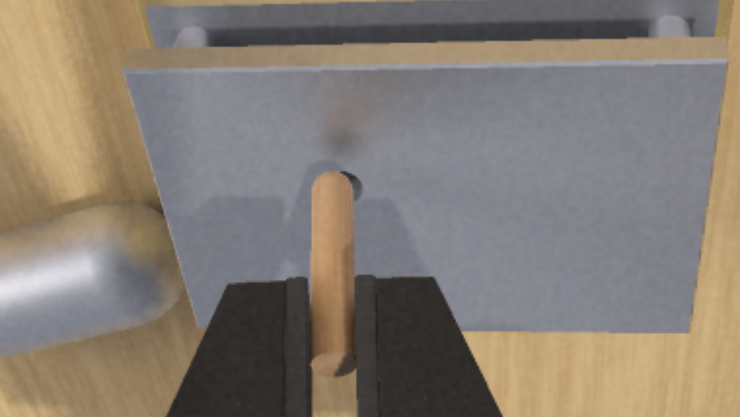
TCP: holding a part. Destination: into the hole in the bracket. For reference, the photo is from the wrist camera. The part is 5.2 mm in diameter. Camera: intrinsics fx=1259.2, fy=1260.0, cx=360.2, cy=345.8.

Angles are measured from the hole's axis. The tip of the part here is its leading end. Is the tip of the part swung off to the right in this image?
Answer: No.
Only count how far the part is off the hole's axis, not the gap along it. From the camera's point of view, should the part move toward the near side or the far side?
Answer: Toward the far side.
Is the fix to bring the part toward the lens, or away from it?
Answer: Away from the lens, 4.0 mm.
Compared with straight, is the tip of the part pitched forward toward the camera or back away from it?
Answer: The tip is pitched forward toward the camera.
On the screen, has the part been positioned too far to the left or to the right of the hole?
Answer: It has been positioned too far to the left.
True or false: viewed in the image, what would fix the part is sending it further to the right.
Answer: True
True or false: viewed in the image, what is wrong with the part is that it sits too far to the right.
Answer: False
